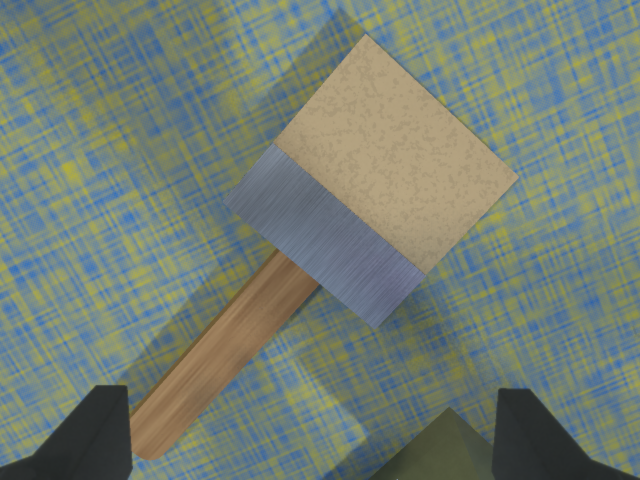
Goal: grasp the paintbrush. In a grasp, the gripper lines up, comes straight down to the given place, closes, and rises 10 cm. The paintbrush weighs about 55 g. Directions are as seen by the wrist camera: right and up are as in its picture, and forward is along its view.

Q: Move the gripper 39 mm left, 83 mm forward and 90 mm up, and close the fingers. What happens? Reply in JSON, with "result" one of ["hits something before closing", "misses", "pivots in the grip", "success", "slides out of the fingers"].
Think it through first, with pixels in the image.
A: Open fingertips: [86, 81] and [307, 83]
Their height above the table: 4 mm
Way in: a finger hits the paintbrush at [307, 102].
Answer: {"result": "hits something before closing"}

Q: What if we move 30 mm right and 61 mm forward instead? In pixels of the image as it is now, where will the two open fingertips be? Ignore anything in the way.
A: [294, 367] and [540, 369]

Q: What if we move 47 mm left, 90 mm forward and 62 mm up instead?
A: [71, 168] and [285, 170]
